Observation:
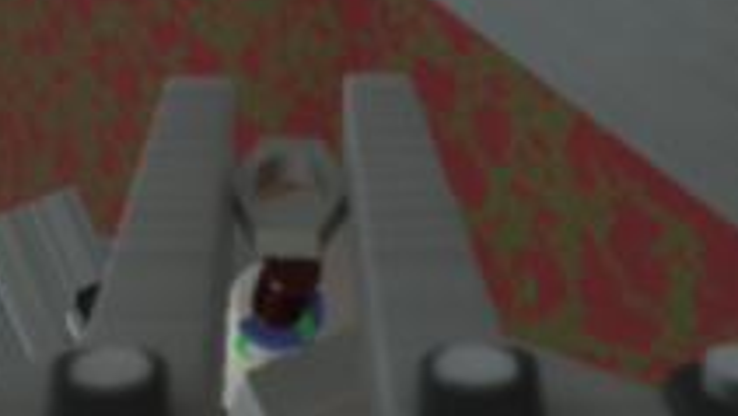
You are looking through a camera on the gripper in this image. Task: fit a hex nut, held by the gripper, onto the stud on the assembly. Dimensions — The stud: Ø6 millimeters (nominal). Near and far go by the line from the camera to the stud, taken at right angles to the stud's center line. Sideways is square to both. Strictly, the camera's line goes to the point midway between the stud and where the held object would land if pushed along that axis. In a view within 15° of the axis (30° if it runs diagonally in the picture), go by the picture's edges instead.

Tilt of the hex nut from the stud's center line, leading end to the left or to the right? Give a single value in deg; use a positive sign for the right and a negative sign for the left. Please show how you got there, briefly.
Leading end at (289, 211)
10 mm back along its center line: (288, 155)
If it were straight, that would be at (306, 168)
The difference has a component of 21.6 px to the left
At about 11.46 px/mm, that's 21.6 / 11.46 = 1.9 mm
Its back end leans asin(1.9 / 10) = 11° that way, so its leading end points to the right
So: 11
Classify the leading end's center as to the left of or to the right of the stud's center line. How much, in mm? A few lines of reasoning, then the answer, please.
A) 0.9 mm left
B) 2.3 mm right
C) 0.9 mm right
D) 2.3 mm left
Leading end at (289, 211), stud at (293, 265)
Gap along the axis ≈ 11.7 mm
Pushed straight on, it lands at (272, 257)
Its miss has a component of 23.3 px to the left
Scale that way ≈ 10.24 px/mm
Offset = 23.3 / 10.24 = 2.3 mm
So: D
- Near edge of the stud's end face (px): (283, 291)
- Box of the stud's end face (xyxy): [264, 237, 323, 293]
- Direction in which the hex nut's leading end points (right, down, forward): [0.05, 0.60, 0.80]
